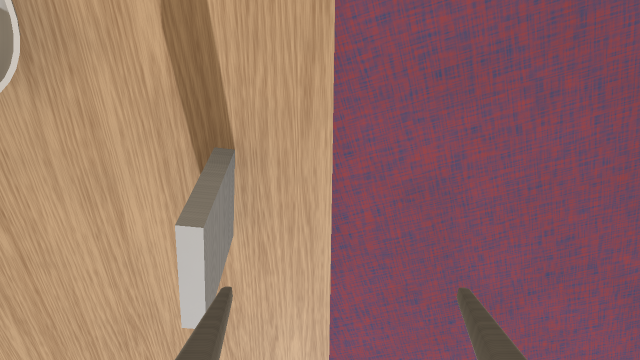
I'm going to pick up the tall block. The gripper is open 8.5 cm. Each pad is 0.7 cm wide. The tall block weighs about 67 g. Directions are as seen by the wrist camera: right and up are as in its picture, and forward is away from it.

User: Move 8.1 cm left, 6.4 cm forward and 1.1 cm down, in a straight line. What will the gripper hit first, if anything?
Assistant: Nothing

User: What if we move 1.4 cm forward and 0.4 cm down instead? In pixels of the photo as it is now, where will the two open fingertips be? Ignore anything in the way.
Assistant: [238, 291] and [445, 292]

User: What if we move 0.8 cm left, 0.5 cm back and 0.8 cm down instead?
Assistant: [206, 317] and [439, 318]

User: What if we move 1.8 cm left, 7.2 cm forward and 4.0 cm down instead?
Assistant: [227, 329] and [382, 330]
